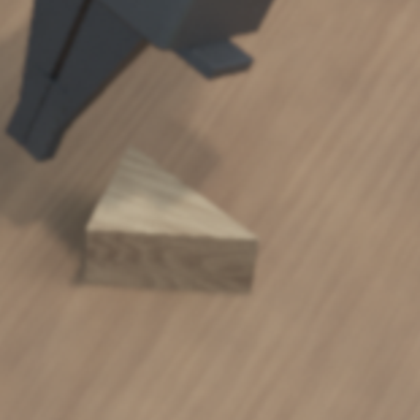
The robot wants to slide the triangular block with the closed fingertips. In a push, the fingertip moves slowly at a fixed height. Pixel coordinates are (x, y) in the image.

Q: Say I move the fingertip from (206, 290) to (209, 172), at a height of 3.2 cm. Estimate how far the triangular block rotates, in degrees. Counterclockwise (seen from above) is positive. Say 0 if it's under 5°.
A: 68

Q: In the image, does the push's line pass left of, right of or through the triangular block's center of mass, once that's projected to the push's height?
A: Right of it

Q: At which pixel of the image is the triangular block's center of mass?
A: (156, 231)
